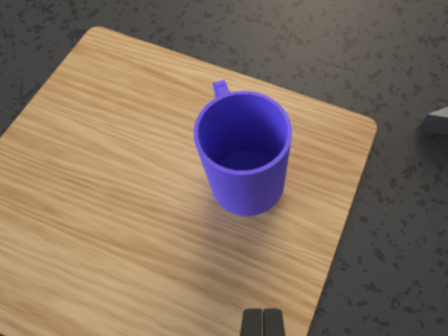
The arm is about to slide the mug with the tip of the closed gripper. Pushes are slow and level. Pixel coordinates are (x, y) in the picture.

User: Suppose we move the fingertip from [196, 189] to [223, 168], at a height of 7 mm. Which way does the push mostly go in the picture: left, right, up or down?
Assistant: right

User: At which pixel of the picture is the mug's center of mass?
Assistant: [244, 158]

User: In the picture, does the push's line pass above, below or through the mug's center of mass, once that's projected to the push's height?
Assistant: Above it

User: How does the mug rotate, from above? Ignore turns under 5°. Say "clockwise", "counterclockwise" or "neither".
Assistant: clockwise
